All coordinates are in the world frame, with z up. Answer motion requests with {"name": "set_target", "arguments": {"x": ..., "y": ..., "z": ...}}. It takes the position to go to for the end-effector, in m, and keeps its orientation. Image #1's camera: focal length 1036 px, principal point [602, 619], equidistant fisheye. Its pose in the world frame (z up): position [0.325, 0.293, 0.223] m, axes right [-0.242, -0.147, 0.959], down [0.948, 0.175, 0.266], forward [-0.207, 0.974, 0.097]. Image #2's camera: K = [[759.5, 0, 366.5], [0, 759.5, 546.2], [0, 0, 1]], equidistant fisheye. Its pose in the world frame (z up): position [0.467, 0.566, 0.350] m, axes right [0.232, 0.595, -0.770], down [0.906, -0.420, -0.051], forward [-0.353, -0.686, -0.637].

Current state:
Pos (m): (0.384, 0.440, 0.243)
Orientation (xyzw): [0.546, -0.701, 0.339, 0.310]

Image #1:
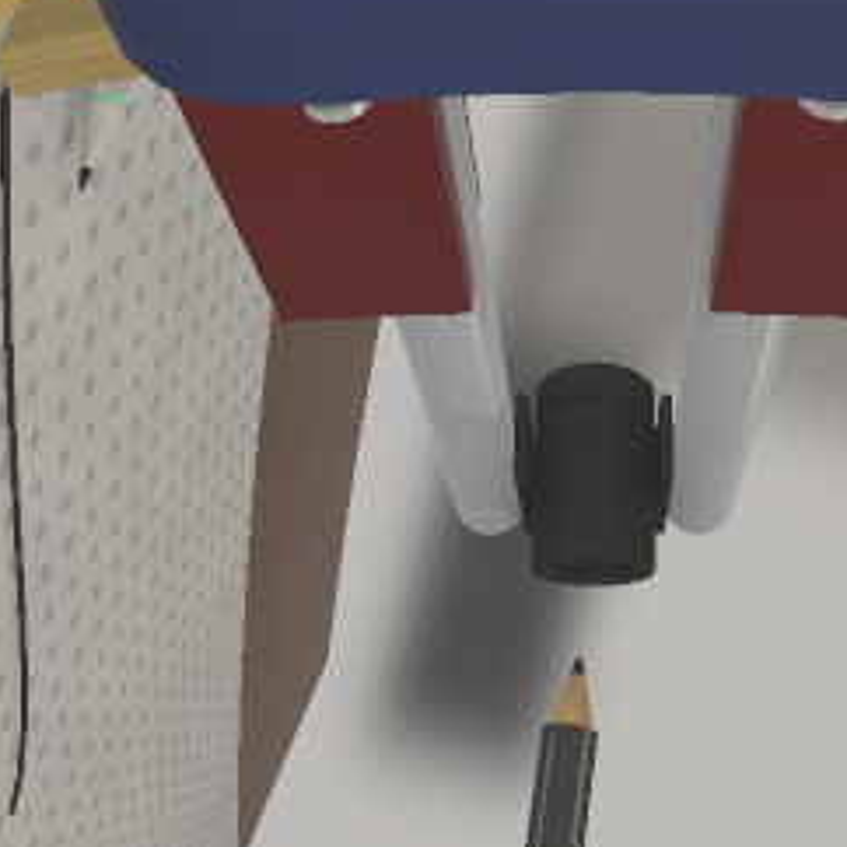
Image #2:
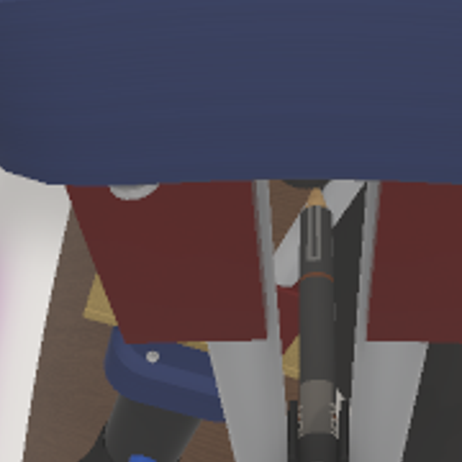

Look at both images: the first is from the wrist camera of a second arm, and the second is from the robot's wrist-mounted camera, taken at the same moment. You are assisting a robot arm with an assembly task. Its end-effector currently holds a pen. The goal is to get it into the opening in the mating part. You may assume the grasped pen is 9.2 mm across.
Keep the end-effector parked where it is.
{"name": "set_target", "arguments": {"x": 0.384, "y": 0.440, "z": 0.243}}
